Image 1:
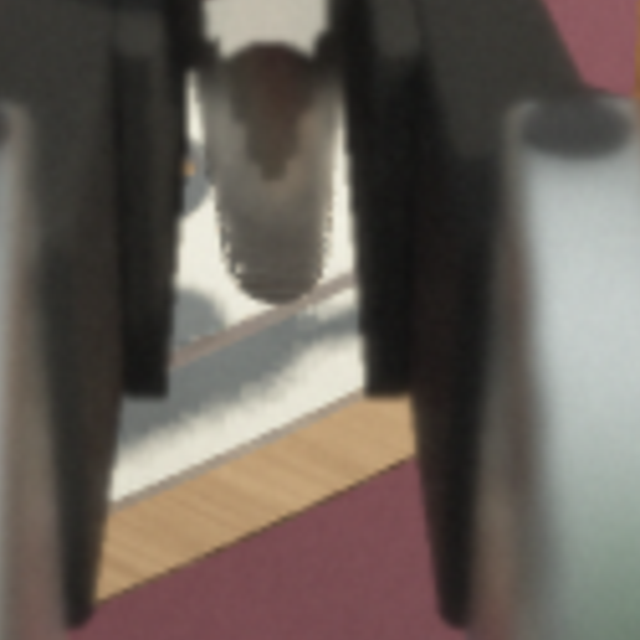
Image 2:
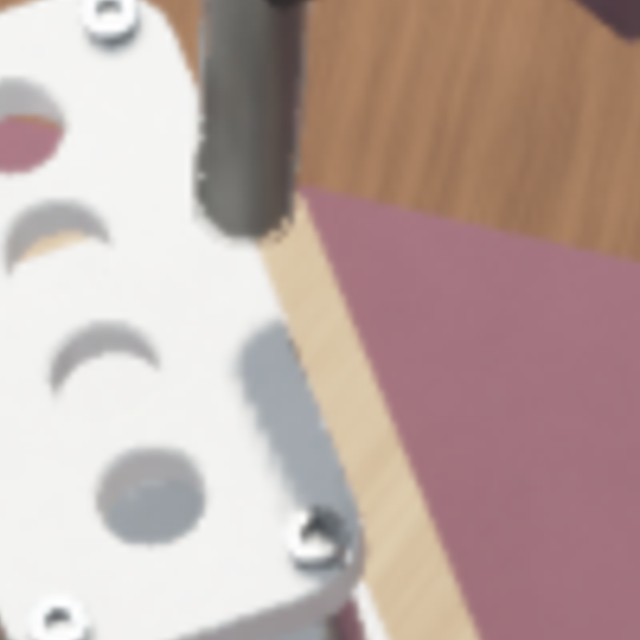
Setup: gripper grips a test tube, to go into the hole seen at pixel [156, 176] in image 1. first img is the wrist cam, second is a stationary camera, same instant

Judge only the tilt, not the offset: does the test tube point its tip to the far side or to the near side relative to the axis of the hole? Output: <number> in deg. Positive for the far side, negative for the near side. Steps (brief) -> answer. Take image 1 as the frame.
If it were straight, the test tube would be seen about 23° from end-on
It's seen about 12° from end-on
Its upper end leans 23 - 12 = 11° to the near side, so its tip points to the far side
Answer: 11
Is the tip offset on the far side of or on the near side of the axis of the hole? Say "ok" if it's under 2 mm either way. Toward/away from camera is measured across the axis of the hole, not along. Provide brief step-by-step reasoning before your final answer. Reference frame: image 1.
Image 1: tip at [276, 255], hole at [156, 176]
Image 2: tip at [243, 210], hole at [103, 371]
Let g be the gap along the axis, d the offset away from image 1's camera, and s the offset to the right in image 1
s ≈ 12.1 mm
In image 1 it looks -9.5 mm out along the axis: 0.44 g + 0.9 d - 0.06 s = -9.5
In image 2 it looks 18.9 mm across the axis (right is positive): -0.94 d + 0.35 s = 18.9
Solving: g = 12.0 mm, d = -15.6 mm
Answer: near side
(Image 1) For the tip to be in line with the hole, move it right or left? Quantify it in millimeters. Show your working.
Tip at [276, 255], hole at [156, 176]
Gap along the axis ≈ 11.8 mm
Pushed straight in, it lands at [275, 298]
Its miss has a component of 110.8 px right
Scale that way ≈ 9.14 px/mm
Offset = 110.8 / 9.14 = 12.1 mm
Answer: left, 12.1 mm
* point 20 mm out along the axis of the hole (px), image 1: [146, 91]
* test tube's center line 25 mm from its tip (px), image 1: [273, 196]
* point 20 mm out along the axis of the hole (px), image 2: [67, 264]
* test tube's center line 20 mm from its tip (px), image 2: [250, 103]
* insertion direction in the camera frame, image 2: [0.00, 0.36, 0.93]
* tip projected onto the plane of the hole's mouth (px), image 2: [261, 274]
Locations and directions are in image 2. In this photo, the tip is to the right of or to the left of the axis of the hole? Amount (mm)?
right, 18.7 mm
